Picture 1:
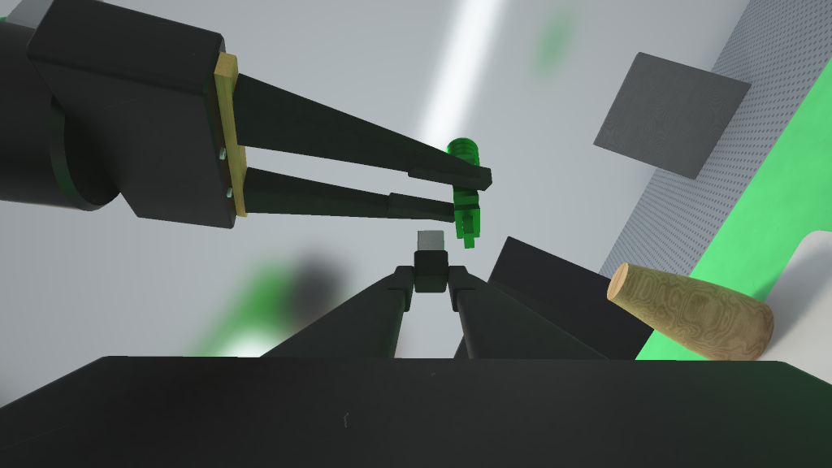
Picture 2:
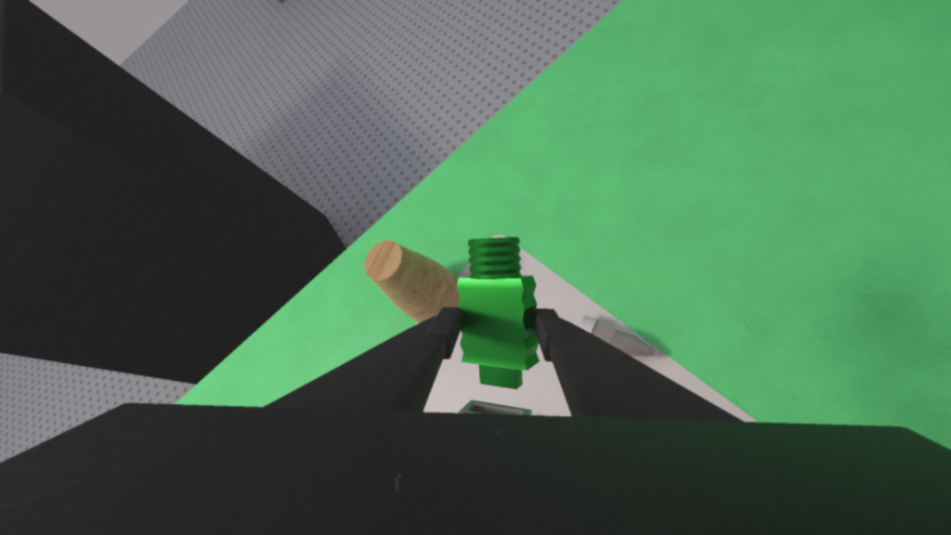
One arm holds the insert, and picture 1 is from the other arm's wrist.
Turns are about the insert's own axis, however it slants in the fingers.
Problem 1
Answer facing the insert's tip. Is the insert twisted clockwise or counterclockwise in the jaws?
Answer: Counterclockwise

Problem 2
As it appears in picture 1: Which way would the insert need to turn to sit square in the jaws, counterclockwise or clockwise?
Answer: Clockwise

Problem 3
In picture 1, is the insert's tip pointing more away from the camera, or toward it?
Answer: Toward

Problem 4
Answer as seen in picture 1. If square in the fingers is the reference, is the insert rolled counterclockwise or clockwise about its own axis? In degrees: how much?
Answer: Counterclockwise, 28°
